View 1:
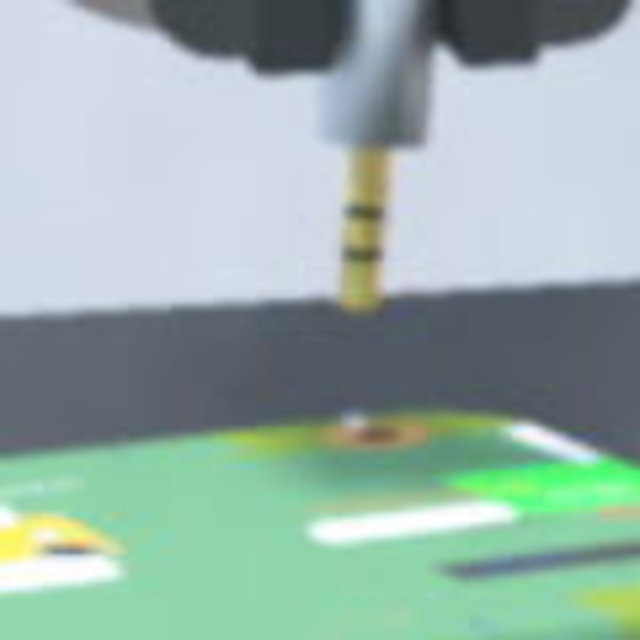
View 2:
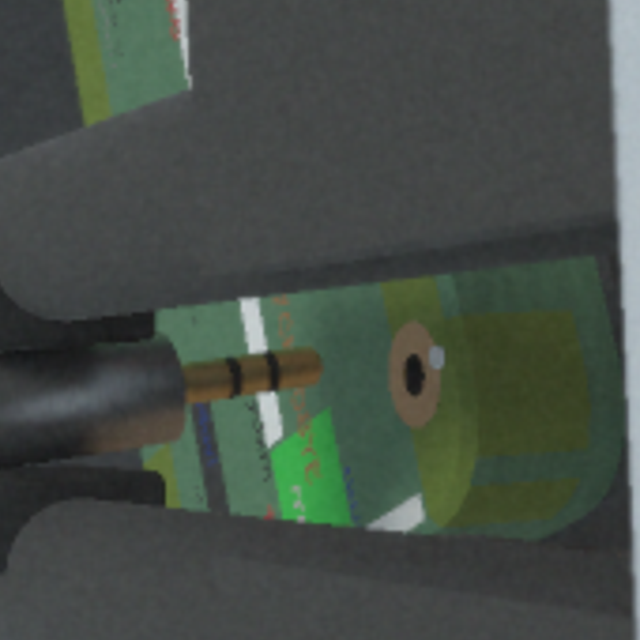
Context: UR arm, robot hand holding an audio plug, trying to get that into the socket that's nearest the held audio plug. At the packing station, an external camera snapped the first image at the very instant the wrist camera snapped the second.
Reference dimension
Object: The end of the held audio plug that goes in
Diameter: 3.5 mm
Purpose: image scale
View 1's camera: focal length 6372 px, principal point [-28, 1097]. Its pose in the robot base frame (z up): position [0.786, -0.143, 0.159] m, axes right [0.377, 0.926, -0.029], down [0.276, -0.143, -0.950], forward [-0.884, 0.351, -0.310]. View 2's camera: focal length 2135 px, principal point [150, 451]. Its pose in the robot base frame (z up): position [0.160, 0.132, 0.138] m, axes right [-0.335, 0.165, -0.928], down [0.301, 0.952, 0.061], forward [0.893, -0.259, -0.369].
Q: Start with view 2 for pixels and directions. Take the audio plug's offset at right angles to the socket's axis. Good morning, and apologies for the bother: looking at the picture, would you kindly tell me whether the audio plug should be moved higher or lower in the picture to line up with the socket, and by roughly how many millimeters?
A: Lower, by 1 mm
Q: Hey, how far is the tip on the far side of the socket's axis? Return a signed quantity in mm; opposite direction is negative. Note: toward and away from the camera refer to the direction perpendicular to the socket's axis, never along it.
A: -2
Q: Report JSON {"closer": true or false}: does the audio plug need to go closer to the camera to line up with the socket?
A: {"closer": false}
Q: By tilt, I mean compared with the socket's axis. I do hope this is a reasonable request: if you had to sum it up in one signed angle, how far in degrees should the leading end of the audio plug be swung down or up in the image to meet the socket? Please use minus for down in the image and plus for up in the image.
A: -5°
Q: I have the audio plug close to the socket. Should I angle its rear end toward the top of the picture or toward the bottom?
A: Top
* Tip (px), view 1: [357, 307]
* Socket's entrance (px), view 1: [378, 435]
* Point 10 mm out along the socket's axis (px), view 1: [376, 315]
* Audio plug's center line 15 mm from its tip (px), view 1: [372, 127]
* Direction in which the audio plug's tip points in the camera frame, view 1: [-0.06, 0.94, 0.32]
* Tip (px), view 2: [316, 364]
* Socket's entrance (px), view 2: [414, 375]
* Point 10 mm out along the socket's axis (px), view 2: [312, 380]
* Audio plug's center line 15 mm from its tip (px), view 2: [154, 388]
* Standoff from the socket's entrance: 10 mm
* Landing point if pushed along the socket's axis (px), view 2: [423, 359]
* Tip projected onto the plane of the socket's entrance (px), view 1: [359, 431]
